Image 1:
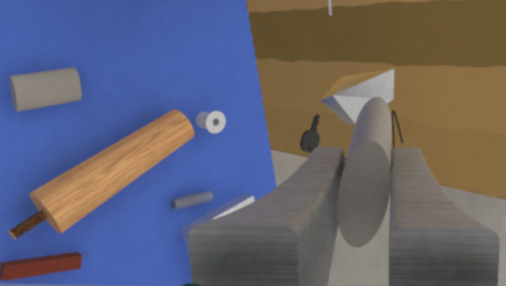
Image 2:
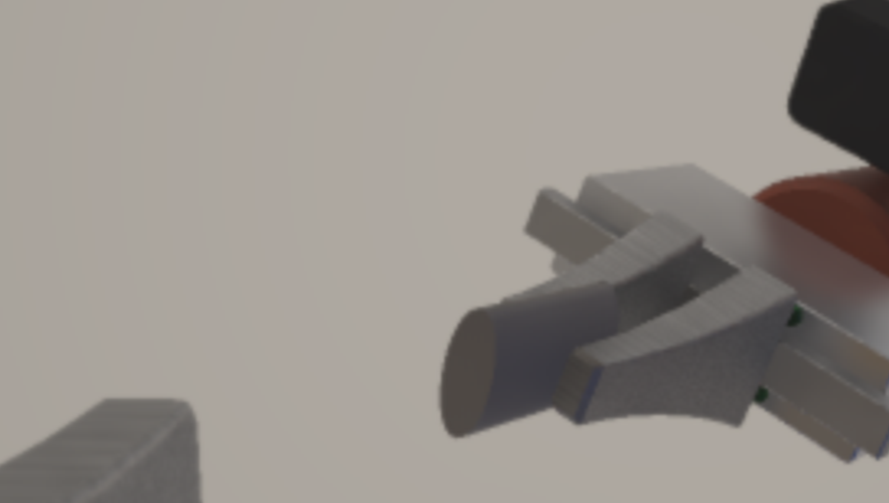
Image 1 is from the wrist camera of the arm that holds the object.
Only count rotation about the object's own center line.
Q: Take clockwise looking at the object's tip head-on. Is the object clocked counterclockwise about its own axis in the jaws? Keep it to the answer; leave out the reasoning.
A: Yes
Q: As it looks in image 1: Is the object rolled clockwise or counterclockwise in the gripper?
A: Clockwise
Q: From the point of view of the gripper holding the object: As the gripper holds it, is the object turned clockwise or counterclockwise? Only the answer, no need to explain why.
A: Clockwise
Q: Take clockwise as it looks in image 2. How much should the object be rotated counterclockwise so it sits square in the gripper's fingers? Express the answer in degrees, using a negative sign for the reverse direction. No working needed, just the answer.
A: -9
